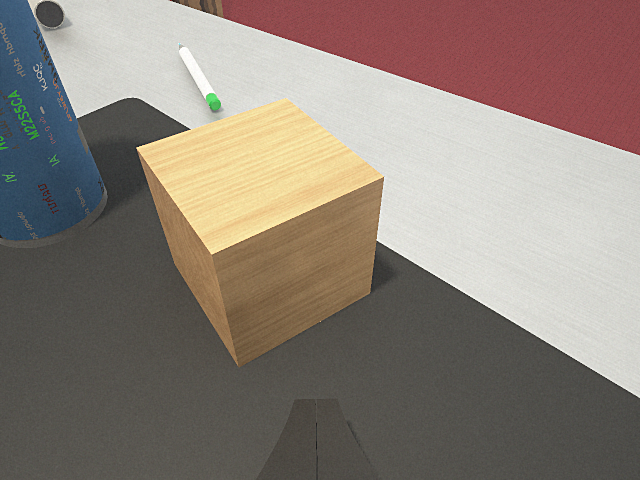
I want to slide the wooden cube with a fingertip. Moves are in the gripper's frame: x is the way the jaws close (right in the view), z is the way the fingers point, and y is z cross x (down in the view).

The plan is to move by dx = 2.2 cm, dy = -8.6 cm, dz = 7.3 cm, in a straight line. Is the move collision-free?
No

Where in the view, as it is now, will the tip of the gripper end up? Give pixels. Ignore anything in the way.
(366, 134)

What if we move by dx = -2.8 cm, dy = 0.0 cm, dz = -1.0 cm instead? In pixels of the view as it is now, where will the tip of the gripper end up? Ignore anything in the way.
(212, 438)

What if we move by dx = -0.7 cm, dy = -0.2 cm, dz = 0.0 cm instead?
(293, 413)

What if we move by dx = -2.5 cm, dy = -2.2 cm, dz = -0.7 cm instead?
(223, 354)
